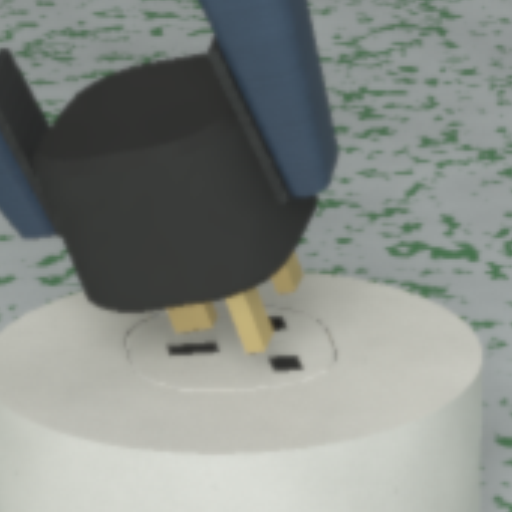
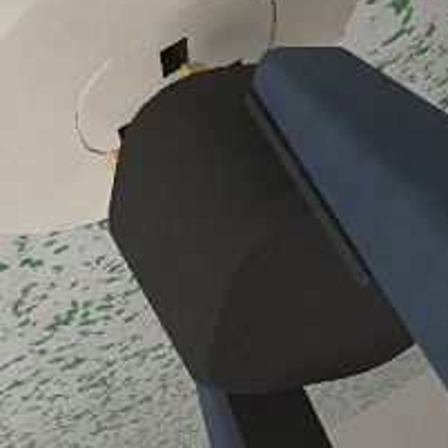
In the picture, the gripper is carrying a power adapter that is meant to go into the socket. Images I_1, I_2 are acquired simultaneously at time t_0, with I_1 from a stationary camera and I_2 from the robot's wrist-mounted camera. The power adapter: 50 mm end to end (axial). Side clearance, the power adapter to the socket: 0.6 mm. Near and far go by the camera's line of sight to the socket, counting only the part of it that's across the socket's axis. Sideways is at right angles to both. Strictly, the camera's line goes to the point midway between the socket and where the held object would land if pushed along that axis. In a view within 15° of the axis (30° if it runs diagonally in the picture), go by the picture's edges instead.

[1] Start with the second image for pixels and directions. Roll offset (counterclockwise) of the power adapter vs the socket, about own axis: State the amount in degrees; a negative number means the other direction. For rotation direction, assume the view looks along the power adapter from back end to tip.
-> -25

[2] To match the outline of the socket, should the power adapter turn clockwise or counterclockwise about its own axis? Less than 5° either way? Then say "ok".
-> Counterclockwise

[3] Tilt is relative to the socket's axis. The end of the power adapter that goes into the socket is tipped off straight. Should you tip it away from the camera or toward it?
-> toward

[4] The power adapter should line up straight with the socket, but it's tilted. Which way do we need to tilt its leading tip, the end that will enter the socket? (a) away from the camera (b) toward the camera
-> b

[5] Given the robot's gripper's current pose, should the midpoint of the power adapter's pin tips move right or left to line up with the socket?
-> Right

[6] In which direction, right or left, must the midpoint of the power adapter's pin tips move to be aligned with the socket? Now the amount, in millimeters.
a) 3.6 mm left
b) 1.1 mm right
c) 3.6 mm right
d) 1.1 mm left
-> c
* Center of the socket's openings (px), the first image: (230, 346)
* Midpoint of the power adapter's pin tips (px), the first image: (232, 321)
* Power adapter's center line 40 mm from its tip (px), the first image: (165, 148)
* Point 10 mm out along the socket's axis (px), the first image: (230, 299)
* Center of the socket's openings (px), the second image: (177, 77)
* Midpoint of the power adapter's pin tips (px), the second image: (180, 110)
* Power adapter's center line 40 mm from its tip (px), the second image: (300, 253)
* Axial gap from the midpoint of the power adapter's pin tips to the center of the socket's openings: 6.7 mm
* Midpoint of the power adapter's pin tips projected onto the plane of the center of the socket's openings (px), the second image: (161, 86)
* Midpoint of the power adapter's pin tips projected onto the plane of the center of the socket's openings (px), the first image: (232, 353)
